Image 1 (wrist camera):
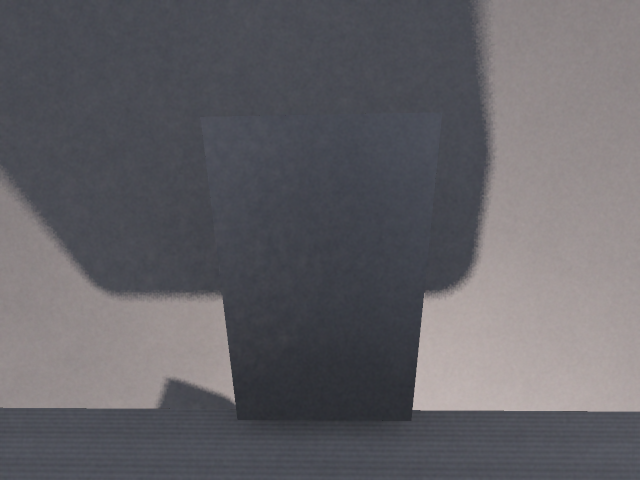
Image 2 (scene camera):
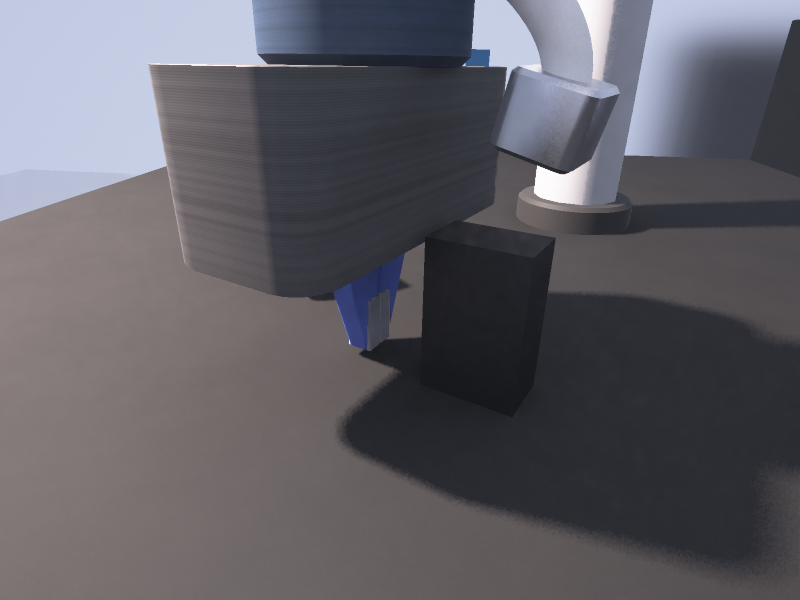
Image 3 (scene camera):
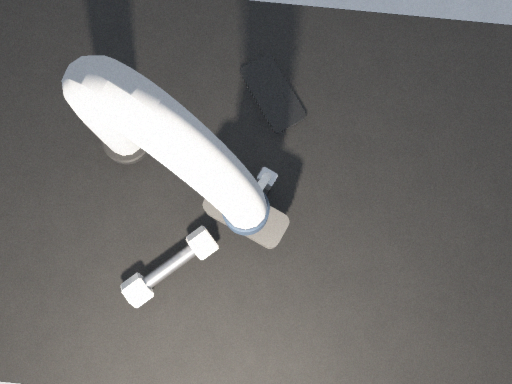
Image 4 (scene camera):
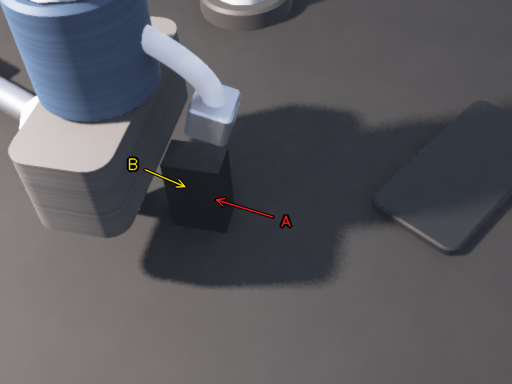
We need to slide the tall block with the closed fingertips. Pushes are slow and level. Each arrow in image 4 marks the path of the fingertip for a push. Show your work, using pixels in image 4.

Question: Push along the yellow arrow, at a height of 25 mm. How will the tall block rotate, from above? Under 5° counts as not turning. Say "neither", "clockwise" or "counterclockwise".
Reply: Center of mass: [199, 187]
Path: [144, 169] to [184, 186]
The line of the push goes through the center of mass.
That leaves almost no lever to turn it.
Answer: neither
